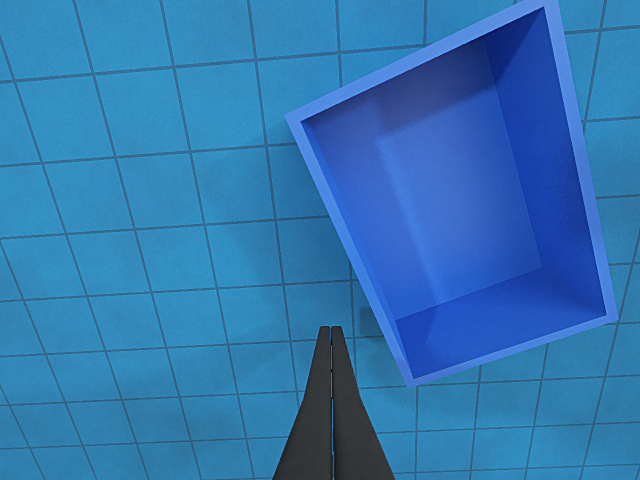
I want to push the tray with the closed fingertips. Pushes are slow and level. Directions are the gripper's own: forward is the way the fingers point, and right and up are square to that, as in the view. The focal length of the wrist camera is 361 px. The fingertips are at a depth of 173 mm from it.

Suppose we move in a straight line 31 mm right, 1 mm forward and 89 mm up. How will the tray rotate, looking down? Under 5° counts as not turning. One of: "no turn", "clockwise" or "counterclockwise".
clockwise

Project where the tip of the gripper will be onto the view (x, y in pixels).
(405, 148)

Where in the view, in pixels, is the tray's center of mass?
(442, 205)

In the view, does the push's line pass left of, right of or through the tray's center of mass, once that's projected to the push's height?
Left of it

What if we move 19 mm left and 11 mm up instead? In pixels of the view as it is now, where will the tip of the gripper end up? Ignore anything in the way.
(290, 320)

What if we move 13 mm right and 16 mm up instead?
(358, 311)
